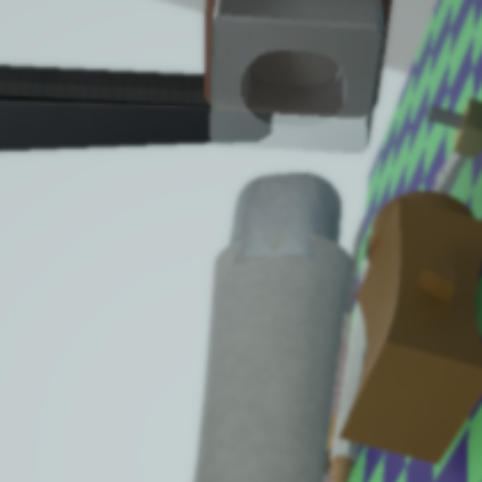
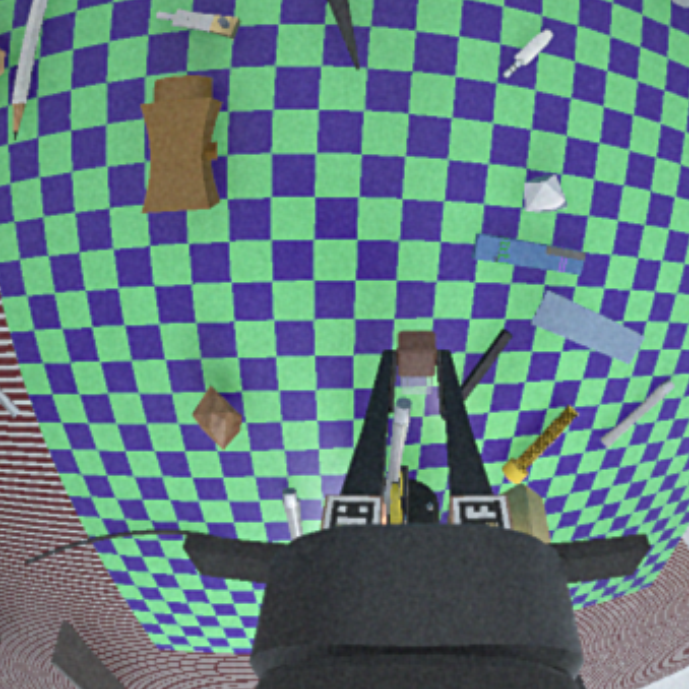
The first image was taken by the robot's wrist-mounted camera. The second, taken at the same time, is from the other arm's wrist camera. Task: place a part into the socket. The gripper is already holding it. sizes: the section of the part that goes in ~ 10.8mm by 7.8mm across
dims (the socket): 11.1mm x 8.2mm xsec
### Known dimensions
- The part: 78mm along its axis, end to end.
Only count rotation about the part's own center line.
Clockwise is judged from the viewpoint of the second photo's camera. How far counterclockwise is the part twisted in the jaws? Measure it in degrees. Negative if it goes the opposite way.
-11.6
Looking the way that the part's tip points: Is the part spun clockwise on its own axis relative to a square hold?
no
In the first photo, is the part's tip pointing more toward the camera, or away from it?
away
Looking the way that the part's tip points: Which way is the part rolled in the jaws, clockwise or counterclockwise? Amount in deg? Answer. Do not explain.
counterclockwise, 11.6°
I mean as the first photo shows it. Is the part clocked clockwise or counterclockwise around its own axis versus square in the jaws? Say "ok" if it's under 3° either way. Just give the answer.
counterclockwise
